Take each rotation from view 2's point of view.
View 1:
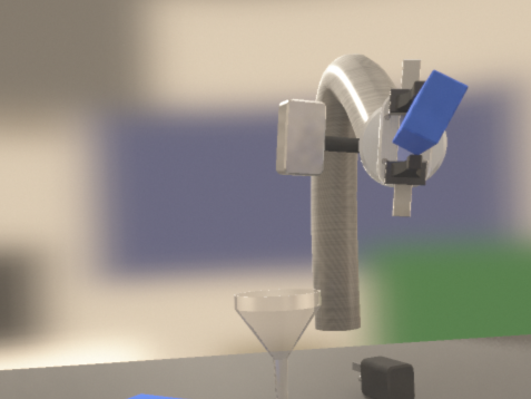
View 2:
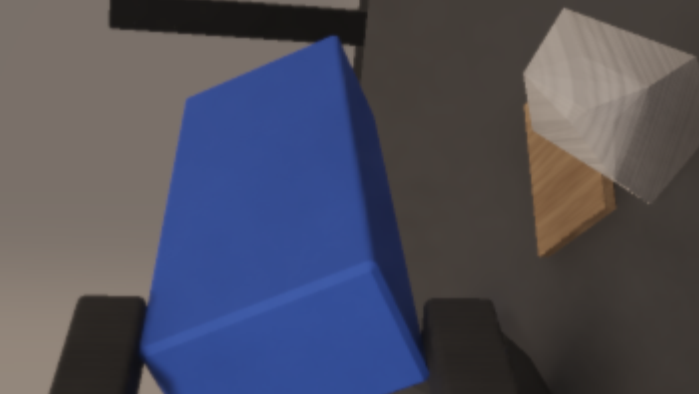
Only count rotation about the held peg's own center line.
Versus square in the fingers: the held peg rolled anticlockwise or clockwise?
anticlockwise
